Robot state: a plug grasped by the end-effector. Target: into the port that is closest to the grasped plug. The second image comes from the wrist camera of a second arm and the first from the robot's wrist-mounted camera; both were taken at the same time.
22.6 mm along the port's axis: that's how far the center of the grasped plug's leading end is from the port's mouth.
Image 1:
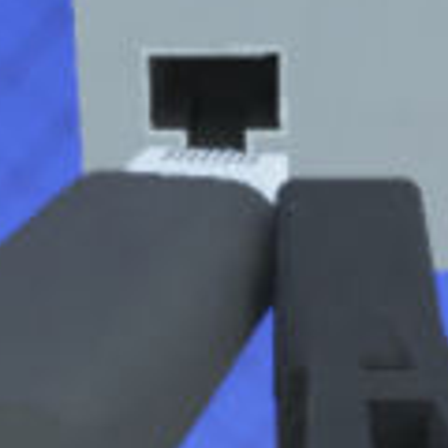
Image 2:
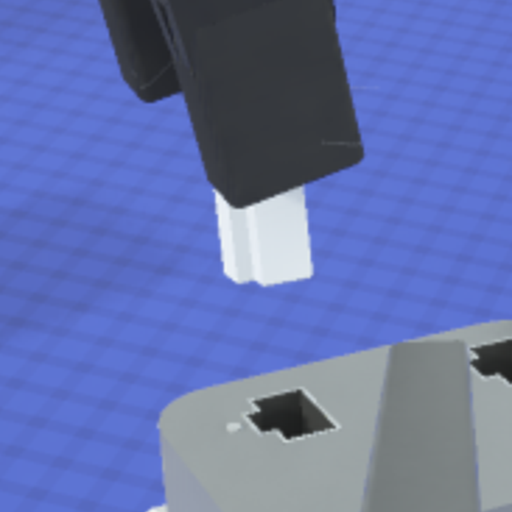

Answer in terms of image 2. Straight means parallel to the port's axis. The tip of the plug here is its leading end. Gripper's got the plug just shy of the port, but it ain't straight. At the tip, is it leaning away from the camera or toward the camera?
Toward
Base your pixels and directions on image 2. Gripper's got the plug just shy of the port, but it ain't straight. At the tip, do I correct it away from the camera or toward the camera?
Away
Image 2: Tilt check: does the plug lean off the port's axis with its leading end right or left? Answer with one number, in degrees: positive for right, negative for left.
3
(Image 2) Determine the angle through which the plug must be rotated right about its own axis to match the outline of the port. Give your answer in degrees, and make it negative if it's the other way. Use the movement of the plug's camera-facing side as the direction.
2
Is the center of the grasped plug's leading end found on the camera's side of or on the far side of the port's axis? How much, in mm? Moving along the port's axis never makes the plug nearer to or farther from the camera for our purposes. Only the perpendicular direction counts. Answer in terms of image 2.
Camera's side, 3.0 mm
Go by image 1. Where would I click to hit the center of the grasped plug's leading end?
[218, 189]
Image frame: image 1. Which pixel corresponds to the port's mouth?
[214, 92]
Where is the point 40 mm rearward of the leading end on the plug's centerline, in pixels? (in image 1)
[63, 364]
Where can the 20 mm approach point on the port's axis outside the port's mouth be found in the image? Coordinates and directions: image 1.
[194, 149]
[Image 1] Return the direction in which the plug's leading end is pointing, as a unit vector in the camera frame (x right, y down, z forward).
[0.23, -0.34, 0.91]
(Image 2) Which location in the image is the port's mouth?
[293, 414]
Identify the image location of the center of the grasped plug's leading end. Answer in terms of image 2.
[272, 272]
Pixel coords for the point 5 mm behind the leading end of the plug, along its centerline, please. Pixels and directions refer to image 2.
[267, 234]
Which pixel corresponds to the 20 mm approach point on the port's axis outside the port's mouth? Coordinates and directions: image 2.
[286, 280]
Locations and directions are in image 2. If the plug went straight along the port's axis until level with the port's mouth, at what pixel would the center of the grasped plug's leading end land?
[281, 425]
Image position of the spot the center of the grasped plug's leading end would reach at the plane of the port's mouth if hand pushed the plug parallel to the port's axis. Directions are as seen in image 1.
[238, 120]
